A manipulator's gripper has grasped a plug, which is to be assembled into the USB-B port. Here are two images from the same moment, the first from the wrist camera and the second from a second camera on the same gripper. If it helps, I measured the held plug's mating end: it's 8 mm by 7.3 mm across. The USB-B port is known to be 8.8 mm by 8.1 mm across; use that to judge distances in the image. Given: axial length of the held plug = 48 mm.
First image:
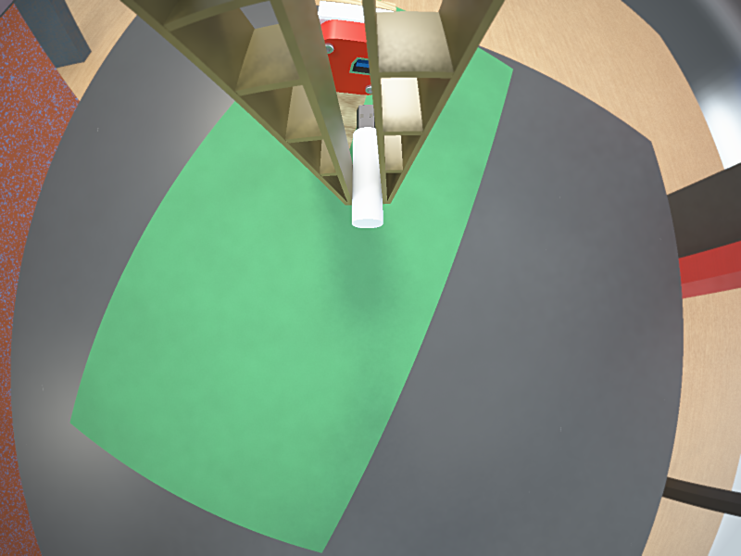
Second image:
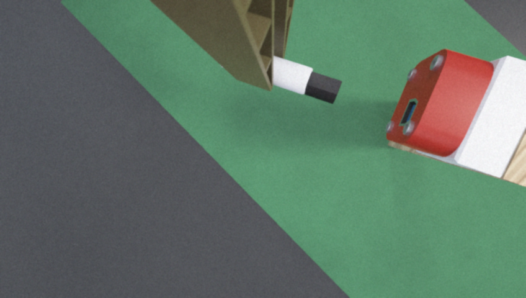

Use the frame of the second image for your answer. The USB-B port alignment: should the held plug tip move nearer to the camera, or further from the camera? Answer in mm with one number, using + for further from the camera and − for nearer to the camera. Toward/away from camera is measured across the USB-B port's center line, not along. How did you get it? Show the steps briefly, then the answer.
The second image: tip at (338, 91), USB-B port at (408, 112)
The first image: tip at (367, 110), USB-B port at (363, 66)
Let g be the gap along the axis, d the offset away from the second image's camera, and s the offset downward in the second image
s ≈ 0.9 mm
In the second image it looks 25.7 mm out along the axis: 0.96 g + 0.28 d = 25.7
In the first image it looks 17.7 mm out along the axis: 0.68 g + 0.69 d + 0.24 s = 17.7
Solving: g = 27.2 mm, d = -1.5 mm
So: 1.5
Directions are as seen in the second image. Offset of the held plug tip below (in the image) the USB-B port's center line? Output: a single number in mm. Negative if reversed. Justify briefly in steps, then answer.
Tip at (338, 91), USB-B port at (408, 112)
Gap along the axis ≈ 27.2 mm
Pushed straight in, it lands at (408, 115)
Its miss has a component of 2.6 px toward the bottom of the picture
Scale that way ≈ 2.82 px/mm
Offset = 2.6 / 2.82 = 0.9 mm
So: 0.9
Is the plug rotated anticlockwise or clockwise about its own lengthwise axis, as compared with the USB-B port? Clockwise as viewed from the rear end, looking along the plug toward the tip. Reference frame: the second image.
Anticlockwise
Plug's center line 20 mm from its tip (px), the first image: (367, 152)
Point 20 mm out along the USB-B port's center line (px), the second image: (356, 95)
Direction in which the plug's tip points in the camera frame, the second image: [0.93, 0.35, -0.15]
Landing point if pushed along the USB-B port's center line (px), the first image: (366, 64)
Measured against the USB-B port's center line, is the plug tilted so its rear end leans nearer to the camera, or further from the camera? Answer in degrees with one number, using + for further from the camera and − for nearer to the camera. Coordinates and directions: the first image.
1
